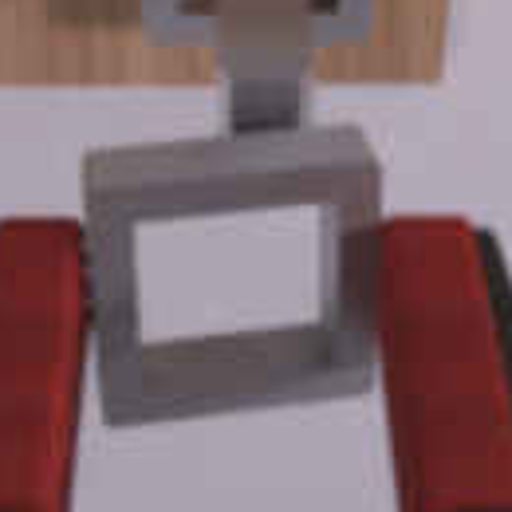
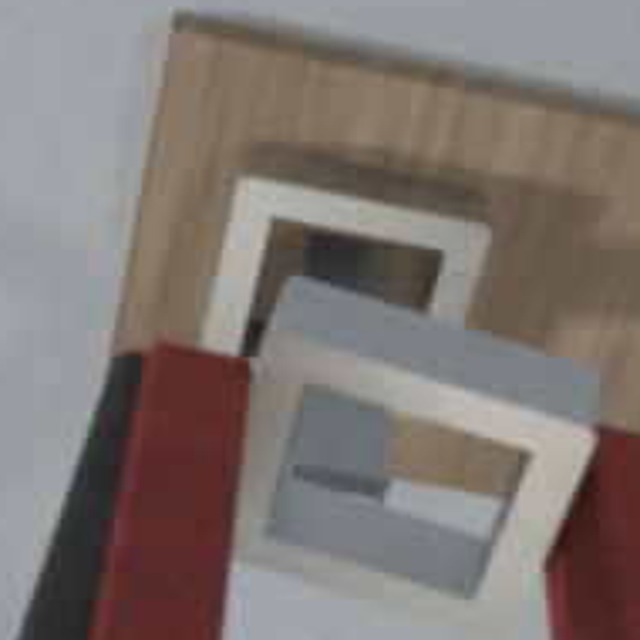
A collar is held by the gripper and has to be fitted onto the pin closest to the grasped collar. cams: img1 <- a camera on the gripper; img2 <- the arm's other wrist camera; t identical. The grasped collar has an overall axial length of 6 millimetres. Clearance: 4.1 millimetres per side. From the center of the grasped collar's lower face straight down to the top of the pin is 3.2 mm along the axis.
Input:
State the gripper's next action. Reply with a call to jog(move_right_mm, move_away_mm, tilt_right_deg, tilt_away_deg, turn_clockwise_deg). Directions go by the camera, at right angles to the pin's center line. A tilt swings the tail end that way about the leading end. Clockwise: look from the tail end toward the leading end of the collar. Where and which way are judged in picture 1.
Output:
jog(3.5, -12.3, -10, 6, 0)
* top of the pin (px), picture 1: (265, 110)
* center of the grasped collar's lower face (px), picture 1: (225, 254)
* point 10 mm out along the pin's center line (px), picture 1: (268, 185)
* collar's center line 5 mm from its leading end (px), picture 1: (236, 288)
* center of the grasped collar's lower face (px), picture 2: (410, 434)
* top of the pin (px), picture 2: (330, 519)
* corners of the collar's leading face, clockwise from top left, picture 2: (288, 269), (608, 369), (518, 581), (232, 491)
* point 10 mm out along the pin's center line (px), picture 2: (326, 612)
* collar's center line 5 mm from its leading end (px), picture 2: (396, 481)
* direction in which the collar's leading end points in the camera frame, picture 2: [0.19, -0.58, 0.79]
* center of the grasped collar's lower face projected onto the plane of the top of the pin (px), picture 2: (409, 406)
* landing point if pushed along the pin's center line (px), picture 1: (225, 230)
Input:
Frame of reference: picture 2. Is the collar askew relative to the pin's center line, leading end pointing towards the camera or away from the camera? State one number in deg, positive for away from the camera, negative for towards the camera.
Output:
-3.7
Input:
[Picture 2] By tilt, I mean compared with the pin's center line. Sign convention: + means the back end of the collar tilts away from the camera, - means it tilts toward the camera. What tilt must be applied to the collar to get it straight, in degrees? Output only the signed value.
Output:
-3.7
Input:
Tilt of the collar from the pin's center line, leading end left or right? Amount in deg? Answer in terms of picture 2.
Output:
right, 11.2 degrees
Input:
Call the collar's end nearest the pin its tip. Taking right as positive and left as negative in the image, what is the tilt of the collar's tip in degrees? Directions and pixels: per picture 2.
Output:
11.2°
